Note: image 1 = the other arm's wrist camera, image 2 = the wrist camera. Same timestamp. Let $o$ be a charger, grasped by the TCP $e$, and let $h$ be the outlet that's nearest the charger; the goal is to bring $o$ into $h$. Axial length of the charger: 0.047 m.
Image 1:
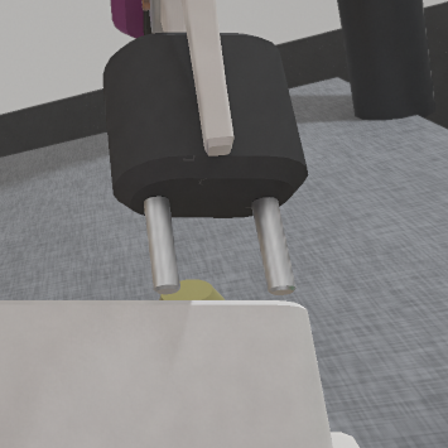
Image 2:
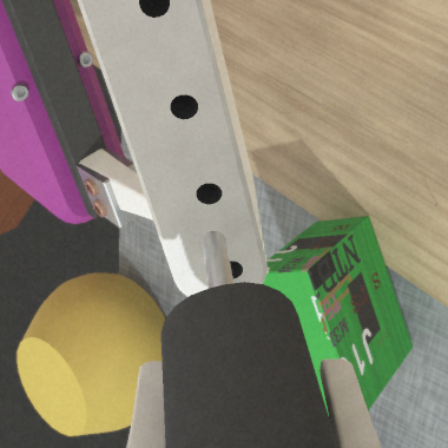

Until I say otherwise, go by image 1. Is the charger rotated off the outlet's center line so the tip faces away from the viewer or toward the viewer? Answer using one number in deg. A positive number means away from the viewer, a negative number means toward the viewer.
-4

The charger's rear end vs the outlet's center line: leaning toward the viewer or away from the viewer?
away

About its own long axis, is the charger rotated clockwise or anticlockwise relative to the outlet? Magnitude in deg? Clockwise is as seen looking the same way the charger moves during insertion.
0°

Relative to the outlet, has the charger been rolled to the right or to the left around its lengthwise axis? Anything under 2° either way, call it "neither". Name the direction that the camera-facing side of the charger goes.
neither

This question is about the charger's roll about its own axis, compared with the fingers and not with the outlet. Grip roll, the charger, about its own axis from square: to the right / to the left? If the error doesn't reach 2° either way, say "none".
right

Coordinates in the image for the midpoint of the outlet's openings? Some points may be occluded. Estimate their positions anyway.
[180, 314]

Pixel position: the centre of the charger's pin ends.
[224, 291]

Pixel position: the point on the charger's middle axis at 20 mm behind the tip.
[207, 182]

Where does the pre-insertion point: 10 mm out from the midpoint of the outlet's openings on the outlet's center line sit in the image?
[173, 255]

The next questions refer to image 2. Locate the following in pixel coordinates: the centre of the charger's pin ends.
[224, 276]

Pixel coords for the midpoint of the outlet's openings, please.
[220, 233]

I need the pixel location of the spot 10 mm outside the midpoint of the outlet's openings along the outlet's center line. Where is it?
[222, 269]

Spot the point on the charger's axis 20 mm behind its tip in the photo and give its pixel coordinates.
[239, 361]

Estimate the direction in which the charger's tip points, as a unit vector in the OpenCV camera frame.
[-0.09, -0.46, 0.88]

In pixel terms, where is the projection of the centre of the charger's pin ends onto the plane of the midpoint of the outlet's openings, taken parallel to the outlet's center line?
[223, 263]

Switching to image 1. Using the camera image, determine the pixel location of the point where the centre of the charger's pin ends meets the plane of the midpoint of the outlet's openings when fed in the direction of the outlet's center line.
[227, 313]
